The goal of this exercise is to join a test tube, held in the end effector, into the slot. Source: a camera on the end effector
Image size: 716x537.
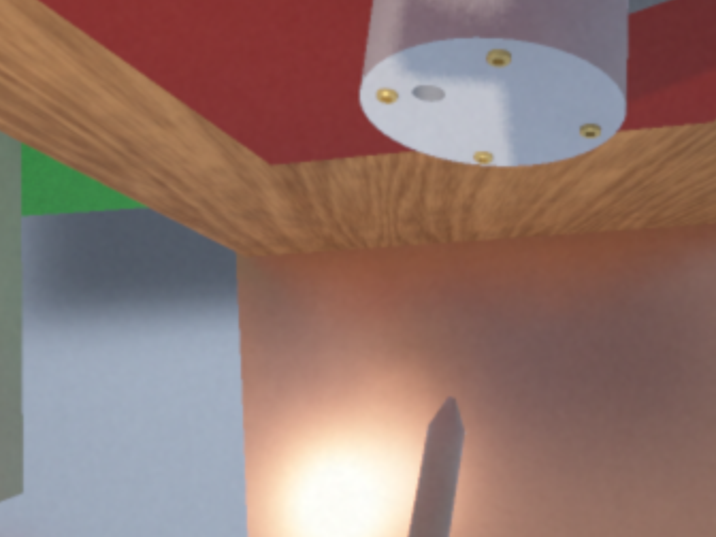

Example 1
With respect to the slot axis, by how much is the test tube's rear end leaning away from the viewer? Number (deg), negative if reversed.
-18

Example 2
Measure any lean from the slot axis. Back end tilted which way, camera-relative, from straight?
Toward the camera.

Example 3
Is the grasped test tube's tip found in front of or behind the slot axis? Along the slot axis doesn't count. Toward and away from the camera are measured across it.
In front

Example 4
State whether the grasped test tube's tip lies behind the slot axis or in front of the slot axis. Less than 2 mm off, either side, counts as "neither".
In front

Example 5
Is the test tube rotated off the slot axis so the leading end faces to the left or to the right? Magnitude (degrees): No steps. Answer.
Right, 5°

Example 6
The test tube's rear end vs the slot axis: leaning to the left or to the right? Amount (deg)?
Left, 5°

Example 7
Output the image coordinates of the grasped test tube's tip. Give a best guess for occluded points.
(451, 398)

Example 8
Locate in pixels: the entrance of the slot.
(428, 93)

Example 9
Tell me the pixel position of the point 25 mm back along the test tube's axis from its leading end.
(433, 505)

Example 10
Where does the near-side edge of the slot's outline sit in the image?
(429, 85)

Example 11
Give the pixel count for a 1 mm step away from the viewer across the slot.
1.7

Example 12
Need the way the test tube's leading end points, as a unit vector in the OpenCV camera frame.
[0.18, -0.78, 0.60]

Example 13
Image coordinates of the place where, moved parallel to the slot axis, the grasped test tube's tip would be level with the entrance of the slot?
(480, 69)

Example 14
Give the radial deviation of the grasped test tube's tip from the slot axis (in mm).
20.9 mm
